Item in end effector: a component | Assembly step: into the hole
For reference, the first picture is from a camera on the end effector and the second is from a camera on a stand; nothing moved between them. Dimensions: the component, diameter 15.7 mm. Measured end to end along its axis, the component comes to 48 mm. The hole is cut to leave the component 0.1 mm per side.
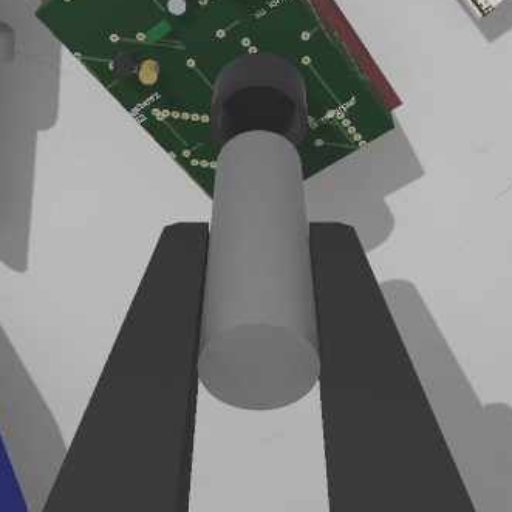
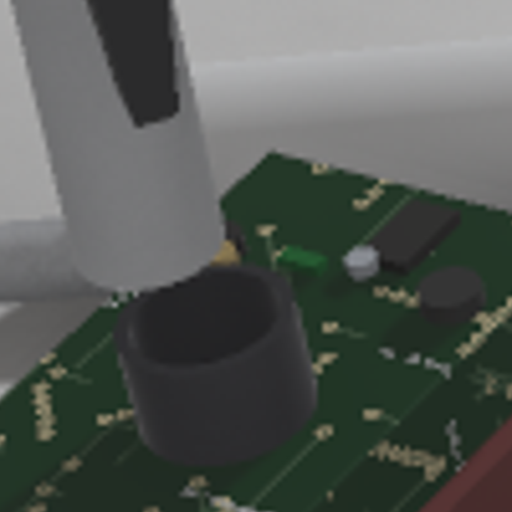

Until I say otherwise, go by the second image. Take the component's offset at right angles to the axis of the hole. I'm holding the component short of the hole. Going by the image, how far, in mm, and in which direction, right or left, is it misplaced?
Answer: 3.4 mm, left
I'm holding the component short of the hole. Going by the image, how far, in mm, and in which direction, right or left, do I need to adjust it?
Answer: 3.4 mm, right
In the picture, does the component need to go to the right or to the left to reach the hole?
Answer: It needs to go to the right.
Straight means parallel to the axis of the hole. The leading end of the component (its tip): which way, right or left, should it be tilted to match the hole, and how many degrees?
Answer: Right, 2°
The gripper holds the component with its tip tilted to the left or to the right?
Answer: The tip is tilted to the left.
